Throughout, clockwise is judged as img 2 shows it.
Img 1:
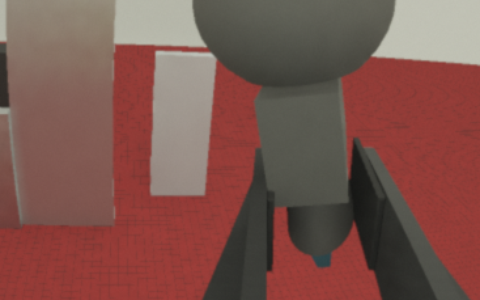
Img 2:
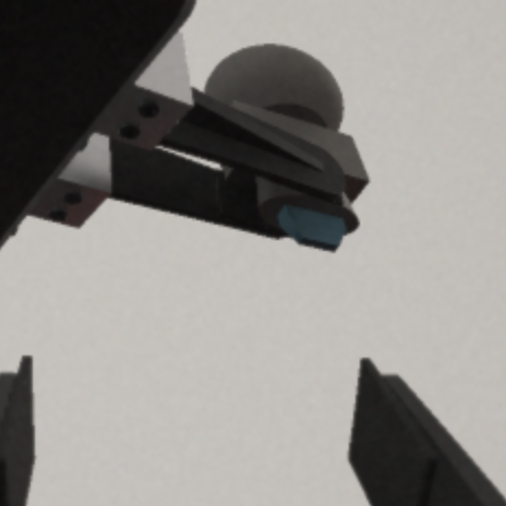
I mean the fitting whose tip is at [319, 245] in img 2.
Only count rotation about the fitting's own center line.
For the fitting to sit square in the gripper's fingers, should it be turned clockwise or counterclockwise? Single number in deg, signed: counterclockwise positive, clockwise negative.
-7.8
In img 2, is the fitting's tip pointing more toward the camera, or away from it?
toward
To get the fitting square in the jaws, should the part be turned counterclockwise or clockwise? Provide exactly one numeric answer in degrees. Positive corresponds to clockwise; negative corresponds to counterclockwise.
7.8
